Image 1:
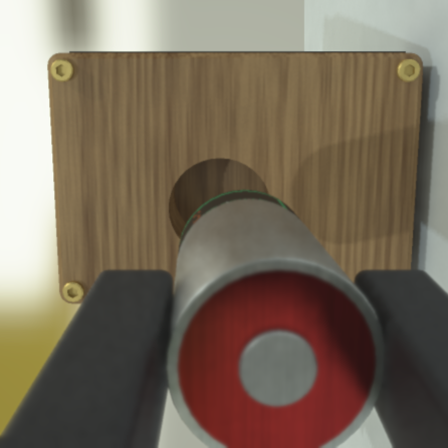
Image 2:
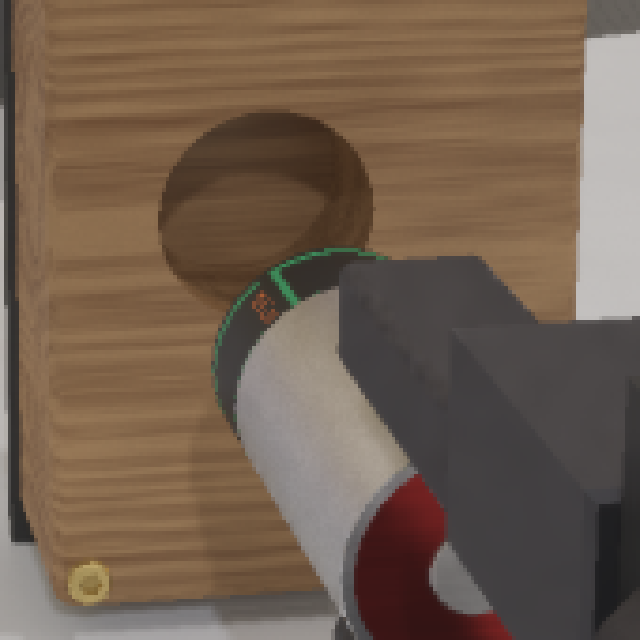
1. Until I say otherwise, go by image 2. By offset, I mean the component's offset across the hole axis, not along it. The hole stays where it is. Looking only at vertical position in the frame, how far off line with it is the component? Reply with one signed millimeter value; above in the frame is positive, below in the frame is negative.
-6.3 mm

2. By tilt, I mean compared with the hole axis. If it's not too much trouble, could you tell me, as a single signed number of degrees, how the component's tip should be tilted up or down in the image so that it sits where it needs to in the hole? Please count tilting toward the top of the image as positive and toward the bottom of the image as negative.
-3°

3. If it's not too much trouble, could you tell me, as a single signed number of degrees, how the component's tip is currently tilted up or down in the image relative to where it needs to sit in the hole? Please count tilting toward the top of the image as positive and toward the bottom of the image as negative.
+3°

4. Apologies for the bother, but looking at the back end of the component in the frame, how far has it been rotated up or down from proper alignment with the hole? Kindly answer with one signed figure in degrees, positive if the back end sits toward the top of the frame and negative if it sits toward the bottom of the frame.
-3°

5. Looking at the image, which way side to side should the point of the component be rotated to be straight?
Right

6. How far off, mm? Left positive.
1.2 mm

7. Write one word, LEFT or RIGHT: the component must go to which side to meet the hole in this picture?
RIGHT

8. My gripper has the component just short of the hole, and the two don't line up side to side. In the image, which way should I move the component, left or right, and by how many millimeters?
Right, 1.2 mm
